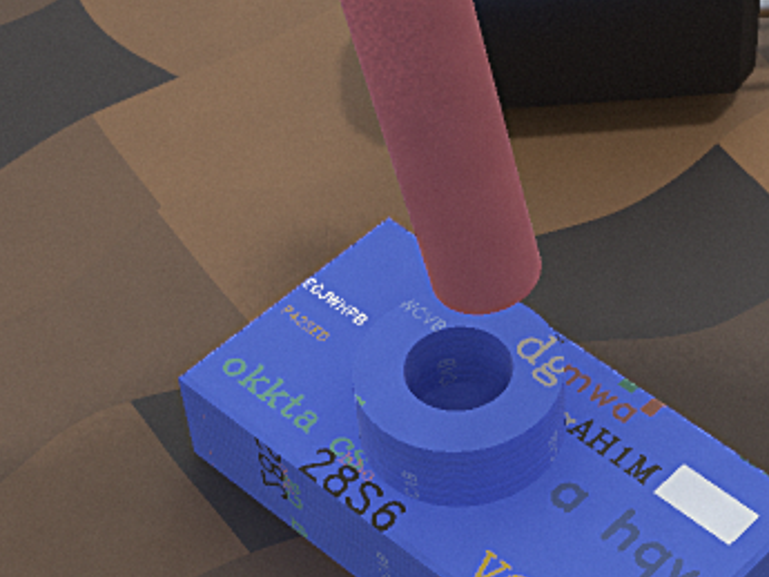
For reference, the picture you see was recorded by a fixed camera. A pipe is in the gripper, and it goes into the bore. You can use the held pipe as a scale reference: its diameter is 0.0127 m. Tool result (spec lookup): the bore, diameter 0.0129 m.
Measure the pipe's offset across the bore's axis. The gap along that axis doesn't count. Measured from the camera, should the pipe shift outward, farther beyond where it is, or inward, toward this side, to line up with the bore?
Inward
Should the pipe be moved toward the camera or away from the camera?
toward the camera
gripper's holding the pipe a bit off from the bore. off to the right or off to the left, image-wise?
to the right
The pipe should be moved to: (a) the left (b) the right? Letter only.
a
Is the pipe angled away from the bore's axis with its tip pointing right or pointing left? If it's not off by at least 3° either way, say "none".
right
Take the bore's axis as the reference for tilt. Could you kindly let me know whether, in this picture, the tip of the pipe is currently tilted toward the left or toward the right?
The tip is tilted toward the right.
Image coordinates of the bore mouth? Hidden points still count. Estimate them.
(458, 368)
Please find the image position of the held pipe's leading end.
(486, 272)
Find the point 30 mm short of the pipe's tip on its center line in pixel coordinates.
(429, 78)
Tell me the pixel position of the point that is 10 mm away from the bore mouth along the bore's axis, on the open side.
(454, 311)
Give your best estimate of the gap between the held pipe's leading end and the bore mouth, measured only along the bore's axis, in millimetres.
14 mm
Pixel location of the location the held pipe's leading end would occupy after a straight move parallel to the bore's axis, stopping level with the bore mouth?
(491, 352)
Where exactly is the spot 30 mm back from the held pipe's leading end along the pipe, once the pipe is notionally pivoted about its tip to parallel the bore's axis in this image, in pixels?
(474, 76)
